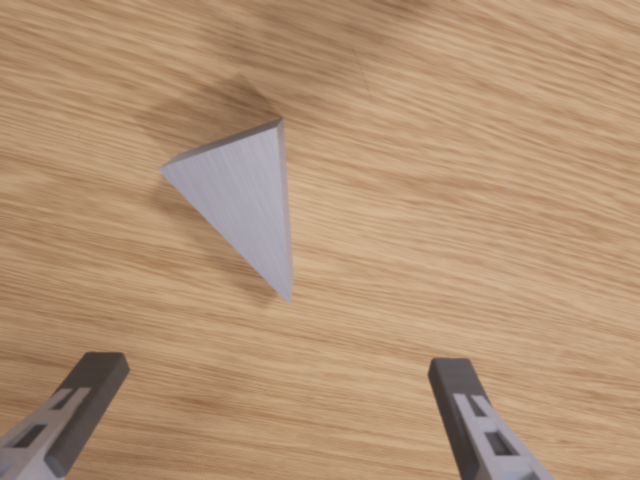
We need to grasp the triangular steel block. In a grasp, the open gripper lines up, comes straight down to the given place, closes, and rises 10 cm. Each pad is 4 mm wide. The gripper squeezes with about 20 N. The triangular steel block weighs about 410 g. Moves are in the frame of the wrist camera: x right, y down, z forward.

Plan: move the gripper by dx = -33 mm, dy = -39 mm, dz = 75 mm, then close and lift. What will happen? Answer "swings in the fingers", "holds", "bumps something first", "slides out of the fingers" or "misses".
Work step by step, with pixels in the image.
Open fingertips: (149, 224) and (309, 227)
Their height above the table: 11 mm
Way in: clear.
The fingers overlap it by 13 mm from their tips.
Width at the pads: 26 mm
Once gripped, the pads press on it about 15° from head-on.
Weight: about 410 g
Center of mass: (249, 199), 15 mm horizontally from the middle of where it's gripped
The pads can hold that.
Answer: holds
